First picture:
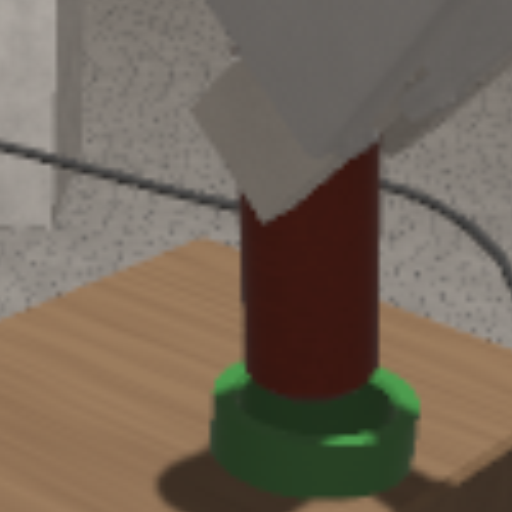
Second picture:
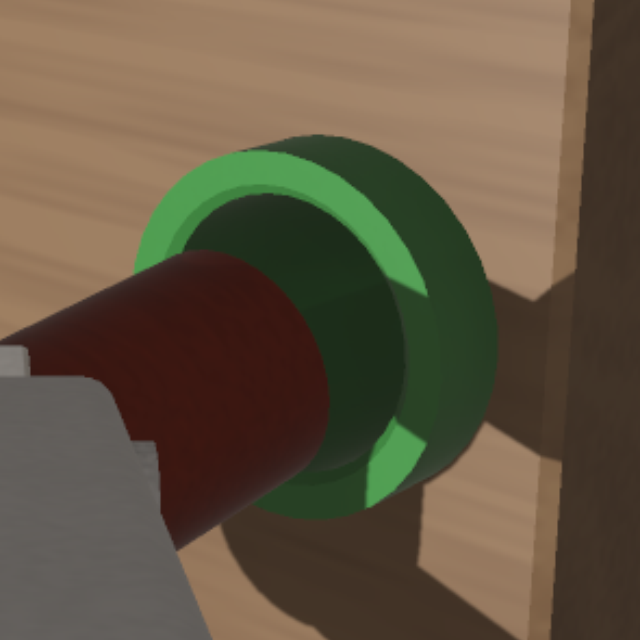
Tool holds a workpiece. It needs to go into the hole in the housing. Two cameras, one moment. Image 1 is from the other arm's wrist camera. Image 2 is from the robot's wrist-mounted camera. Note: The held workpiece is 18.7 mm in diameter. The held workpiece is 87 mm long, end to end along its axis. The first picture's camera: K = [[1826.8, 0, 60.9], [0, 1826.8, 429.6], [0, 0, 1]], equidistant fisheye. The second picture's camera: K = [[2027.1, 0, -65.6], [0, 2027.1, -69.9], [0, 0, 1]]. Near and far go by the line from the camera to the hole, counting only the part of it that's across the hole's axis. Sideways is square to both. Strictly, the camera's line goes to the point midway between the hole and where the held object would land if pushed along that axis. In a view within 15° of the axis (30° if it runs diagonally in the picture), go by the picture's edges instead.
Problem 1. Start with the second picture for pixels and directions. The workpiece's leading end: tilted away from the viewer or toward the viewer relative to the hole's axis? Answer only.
toward

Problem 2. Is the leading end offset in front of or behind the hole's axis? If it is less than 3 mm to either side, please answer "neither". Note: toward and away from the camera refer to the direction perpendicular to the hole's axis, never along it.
neither

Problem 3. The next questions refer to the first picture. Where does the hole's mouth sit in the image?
(316,396)

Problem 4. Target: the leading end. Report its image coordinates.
(311,374)

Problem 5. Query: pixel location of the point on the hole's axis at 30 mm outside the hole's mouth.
(335,194)

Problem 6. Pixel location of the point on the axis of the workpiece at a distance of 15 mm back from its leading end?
(310,278)

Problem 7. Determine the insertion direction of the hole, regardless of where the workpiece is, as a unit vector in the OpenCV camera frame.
[-0.02, 0.88, 0.47]

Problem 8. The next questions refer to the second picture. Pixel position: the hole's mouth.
(276,334)

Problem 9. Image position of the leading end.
(243,358)

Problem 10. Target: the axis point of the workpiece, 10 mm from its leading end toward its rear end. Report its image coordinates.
(161,404)

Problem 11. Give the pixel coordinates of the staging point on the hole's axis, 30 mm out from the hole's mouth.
(21,429)

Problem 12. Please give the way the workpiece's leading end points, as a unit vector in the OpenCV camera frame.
[0.71, -0.20, 0.68]

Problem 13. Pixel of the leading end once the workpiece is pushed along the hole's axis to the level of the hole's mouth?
(270,347)

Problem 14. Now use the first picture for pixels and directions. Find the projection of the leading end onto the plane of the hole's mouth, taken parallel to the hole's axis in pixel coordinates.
(309,397)

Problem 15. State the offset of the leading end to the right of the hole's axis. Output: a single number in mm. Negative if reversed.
-1.1

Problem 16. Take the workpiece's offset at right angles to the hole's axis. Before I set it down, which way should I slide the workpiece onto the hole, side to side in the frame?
Right
